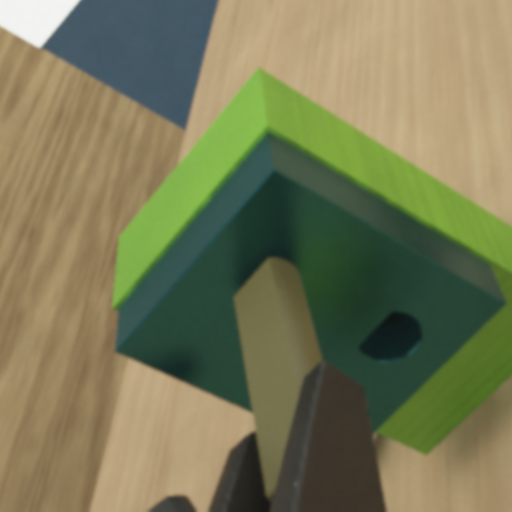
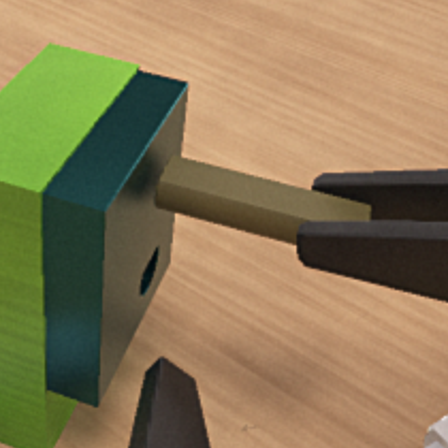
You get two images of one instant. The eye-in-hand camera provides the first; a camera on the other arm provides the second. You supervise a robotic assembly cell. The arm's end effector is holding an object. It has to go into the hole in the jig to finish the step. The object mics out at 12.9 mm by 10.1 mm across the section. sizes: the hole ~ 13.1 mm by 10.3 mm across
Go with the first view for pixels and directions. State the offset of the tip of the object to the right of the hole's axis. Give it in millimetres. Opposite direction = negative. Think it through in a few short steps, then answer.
Tip at [266, 284], hole at [389, 337]
Gap along the axis ≈ 1.7 mm
Pushed straight in, it lands at [265, 278]
Its miss has a component of 110.5 px to the left
Scale that way ≈ 5.16 px/mm
Offset = 110.5 / 5.16 = 21.4 mm
So: -21.4
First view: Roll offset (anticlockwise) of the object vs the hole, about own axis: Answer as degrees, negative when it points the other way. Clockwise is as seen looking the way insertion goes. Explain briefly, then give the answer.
Across its tip, its midline runs from [245, 308] to [287, 260]
Matched to the hole, that would run from [246, 308] to [286, 260]
So it's rolled about 2° clockwise
So: -2
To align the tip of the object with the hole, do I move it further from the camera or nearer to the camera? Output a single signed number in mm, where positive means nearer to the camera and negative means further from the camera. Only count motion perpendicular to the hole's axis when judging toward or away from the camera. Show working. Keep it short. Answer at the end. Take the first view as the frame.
The first view: tip at [266, 284], hole at [389, 337]
The second view: tip at [162, 179], hole at [149, 270]
Let g be the gap along the axis, d the offset away from the first view's camera, and s the offset to the right in the first view
s ≈ -21.4 mm
In the first view it looks -14.9 mm out along the axis: 0.71 g + 0.71 d + 0.05 s = -14.9
In the second view it looks -19.9 mm across the axis (down is positive): 1.0 d - 0.06 s = -19.9
Solving: g = 1.7 mm, d = -21.2 mm
So: -21.2
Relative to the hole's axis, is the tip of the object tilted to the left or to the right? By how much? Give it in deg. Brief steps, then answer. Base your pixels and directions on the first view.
Tip at [266, 284]
30 mm back along its center line: [292, 404]
If it were straight, that would be at [280, 409]
The difference has a component of 12.7 px to the right
At about 6.32 px/mm, that's 12.7 / 6.32 = 2.0 mm
Its tail end leans asin(2.0 / 30) = 4° that way, so its tip points to the left
So: left, 4°
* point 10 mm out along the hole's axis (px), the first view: [399, 374]
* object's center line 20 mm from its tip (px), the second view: [250, 202]
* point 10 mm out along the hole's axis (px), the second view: [187, 282]
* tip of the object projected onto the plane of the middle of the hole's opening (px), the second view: [155, 177]
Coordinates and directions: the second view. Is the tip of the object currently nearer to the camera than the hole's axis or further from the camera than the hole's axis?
nearer
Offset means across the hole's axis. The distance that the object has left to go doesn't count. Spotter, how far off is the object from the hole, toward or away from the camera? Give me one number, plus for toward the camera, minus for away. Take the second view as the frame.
+21.5 mm
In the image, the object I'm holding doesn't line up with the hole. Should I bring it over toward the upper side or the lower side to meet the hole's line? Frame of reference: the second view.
lower
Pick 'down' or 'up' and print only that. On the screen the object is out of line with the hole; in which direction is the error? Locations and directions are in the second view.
up
